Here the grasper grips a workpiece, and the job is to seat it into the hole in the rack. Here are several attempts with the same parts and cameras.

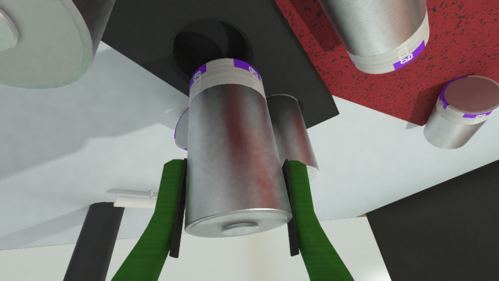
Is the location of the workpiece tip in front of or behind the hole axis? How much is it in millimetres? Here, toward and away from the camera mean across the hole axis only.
Behind, 7.7 mm

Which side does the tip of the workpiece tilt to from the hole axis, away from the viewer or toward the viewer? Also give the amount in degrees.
Away, 2 degrees
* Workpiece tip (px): (226,88)
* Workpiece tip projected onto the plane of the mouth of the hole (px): (225,72)
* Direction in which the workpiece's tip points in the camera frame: [-0.12, -0.83, 0.55]

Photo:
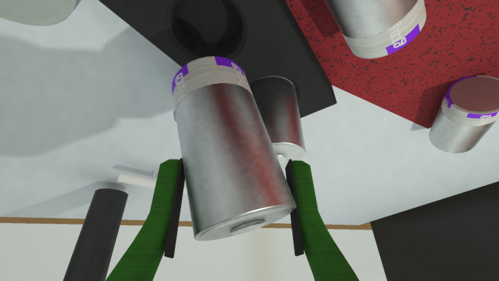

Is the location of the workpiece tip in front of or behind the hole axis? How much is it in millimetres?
Behind, 8.9 mm
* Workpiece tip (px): (210,87)
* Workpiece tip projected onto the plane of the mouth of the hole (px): (214,49)
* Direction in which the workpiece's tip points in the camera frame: [-0.28, -0.83, 0.48]

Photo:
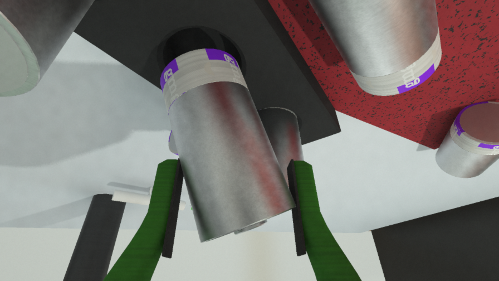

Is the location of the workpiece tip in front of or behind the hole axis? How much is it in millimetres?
0.0 mm

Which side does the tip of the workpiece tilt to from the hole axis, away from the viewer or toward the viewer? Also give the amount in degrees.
Toward, 6 degrees
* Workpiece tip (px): (201,78)
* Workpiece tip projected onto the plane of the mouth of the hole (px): (202,67)
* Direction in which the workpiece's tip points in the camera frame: [-0.33, -0.89, 0.32]
